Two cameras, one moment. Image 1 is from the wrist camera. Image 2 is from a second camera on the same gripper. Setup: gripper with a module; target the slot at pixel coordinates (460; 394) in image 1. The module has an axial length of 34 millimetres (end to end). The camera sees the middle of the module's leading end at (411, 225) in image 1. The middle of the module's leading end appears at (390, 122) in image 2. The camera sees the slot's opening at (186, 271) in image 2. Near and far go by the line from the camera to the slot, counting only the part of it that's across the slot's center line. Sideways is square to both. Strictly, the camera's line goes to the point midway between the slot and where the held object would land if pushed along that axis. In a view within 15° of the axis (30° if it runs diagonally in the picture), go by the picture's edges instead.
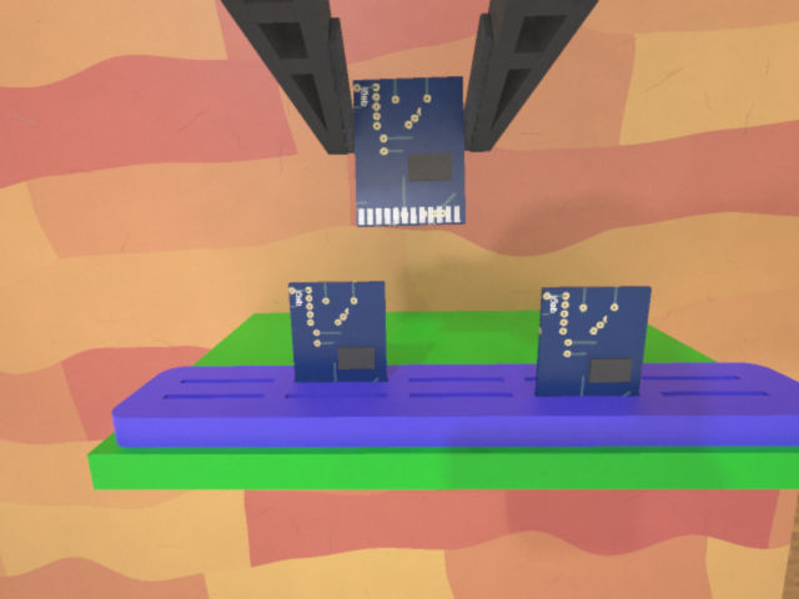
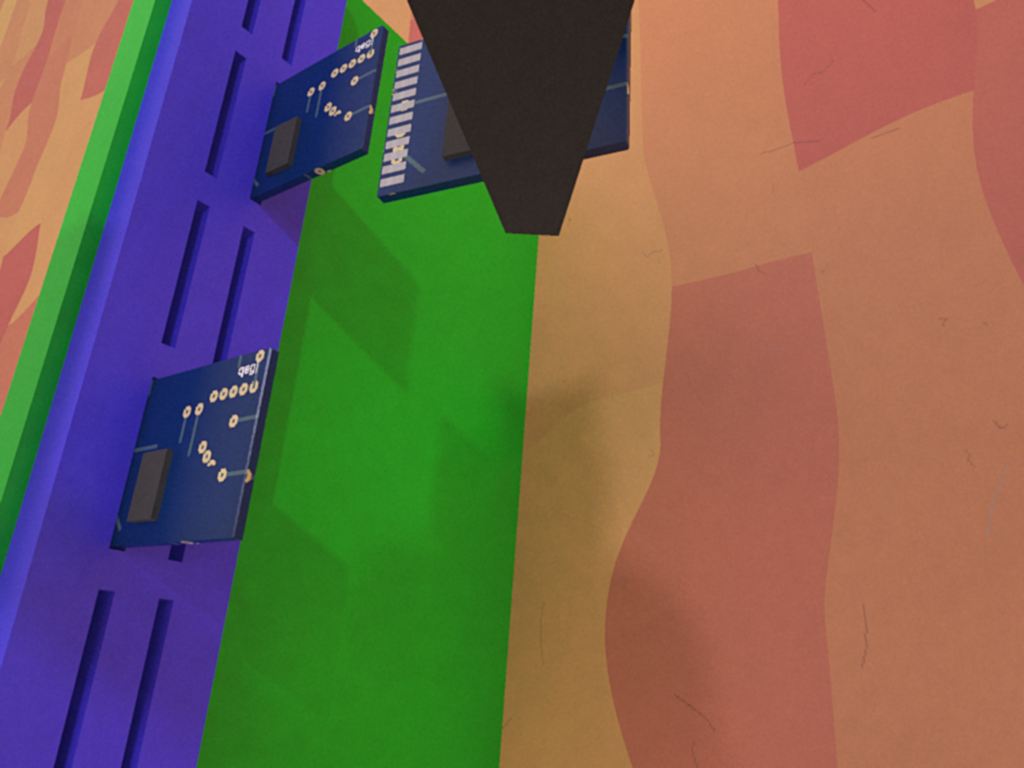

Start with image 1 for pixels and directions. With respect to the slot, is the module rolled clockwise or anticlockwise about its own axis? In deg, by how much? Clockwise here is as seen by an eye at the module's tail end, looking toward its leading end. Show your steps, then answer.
Across its leading end, its midline runs from (357, 227) to (465, 223)
Matched to the slot, that would run from (357, 227) to (465, 223)
So it's rolled about 0°
Answer: 0°

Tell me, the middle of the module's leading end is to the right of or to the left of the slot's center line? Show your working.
Leading end at (411, 225), slot at (460, 394)
Gap along the axis ≈ 42.6 mm
Pushed straight in, it lands at (412, 394)
Its miss has a component of 48.4 px to the left
Scale that way ≈ 3.96 px/mm
Offset = 48.4 / 3.96 = 12.2 mm
Answer: Left

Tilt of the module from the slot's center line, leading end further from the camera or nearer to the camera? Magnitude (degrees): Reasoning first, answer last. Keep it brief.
If it were straight, the module would be seen about 85° from end-on
It's seen about 97° from end-on
Its tail end leans 97 - 85 = 12° further from the camera, so its leading end points nearer to the camera
Answer: Nearer, 12°

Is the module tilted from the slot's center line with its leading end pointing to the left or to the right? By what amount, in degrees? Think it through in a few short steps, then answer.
Leading end at (411, 225)
30 mm back along its center line: (408, 94)
If it were straight, that would be at (410, 85)
The difference has a component of 3.9 px to the left
At about 4.47 px/mm, that's 3.9 / 4.47 = 0.9 mm
Its tail end leans asin(0.9 / 30) = 2° that way, so its leading end points to the right
Answer: Right, 2°

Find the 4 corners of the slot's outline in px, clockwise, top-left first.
(409, 393), (511, 392), (513, 396), (409, 397)

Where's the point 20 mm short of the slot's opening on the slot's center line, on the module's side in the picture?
(462, 319)

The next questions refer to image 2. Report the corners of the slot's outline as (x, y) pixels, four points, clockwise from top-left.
(197, 199), (210, 206), (175, 348), (161, 343)

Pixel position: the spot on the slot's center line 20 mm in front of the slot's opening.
(265, 240)

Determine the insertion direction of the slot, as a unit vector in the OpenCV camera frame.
[-0.81, 0.15, 0.57]

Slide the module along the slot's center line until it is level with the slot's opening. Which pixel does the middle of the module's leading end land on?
(205, 208)

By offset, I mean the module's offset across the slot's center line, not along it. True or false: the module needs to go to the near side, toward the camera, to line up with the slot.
True
